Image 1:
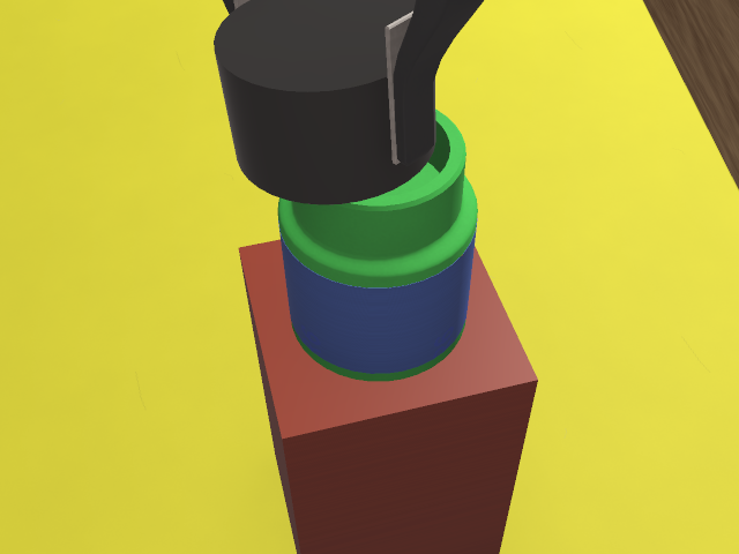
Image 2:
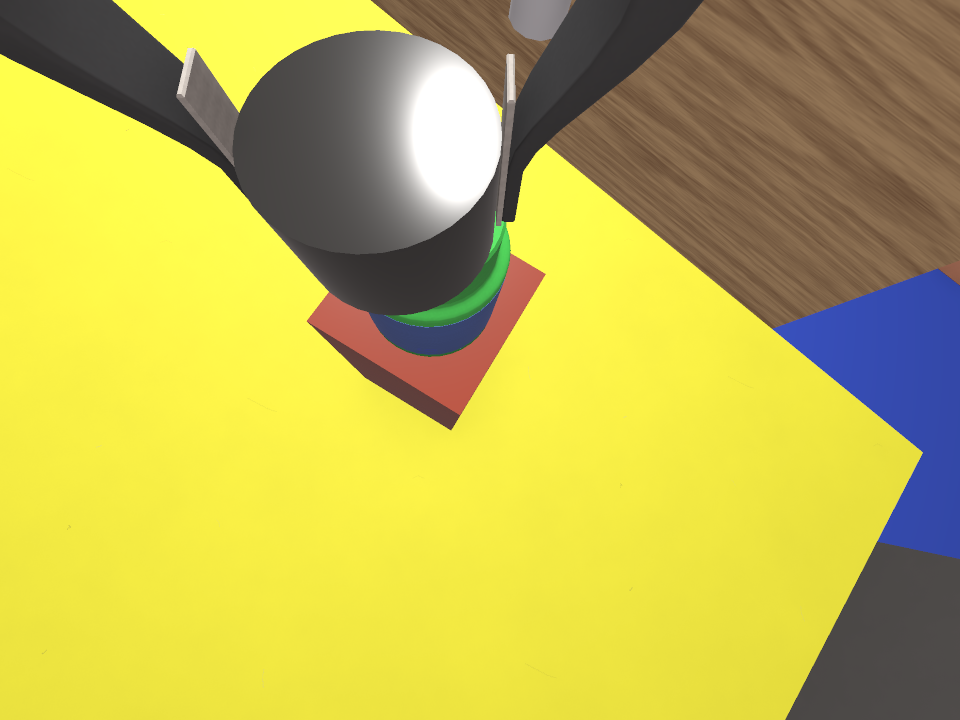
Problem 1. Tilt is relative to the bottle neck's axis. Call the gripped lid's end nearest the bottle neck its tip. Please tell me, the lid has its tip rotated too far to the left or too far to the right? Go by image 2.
Too far to the right.
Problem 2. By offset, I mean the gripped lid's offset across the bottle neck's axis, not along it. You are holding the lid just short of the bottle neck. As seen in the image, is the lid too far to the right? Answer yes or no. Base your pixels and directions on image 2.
No
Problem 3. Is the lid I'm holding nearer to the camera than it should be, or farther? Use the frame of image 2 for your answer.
It's nearer than it should be.
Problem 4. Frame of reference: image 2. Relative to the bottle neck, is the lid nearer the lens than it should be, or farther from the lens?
Nearer
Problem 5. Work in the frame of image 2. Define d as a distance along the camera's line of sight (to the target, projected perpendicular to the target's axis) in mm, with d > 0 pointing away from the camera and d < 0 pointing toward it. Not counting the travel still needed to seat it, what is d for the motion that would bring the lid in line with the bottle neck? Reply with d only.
6.5
